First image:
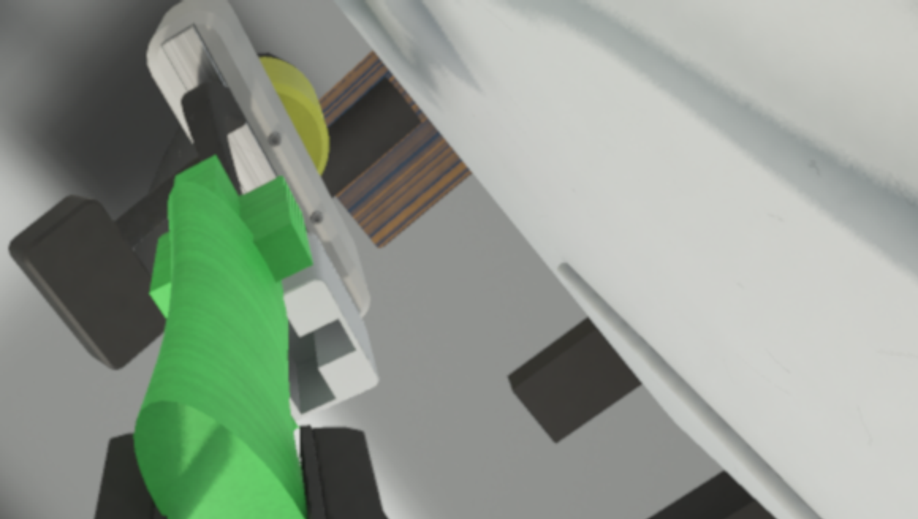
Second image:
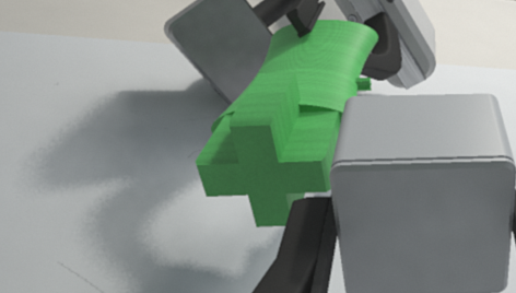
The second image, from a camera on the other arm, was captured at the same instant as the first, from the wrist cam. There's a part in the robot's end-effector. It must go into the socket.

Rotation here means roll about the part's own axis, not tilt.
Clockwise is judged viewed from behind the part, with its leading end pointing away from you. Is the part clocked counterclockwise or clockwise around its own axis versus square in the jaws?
counterclockwise
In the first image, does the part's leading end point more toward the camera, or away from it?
away
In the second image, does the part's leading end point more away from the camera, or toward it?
toward
